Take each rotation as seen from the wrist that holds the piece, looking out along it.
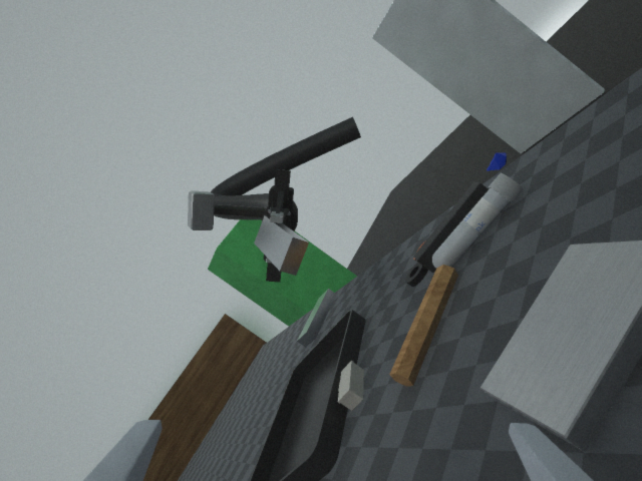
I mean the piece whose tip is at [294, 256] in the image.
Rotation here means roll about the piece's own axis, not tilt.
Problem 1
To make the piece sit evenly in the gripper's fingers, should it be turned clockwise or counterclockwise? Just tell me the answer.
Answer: clockwise
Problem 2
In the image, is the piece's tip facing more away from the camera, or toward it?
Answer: toward
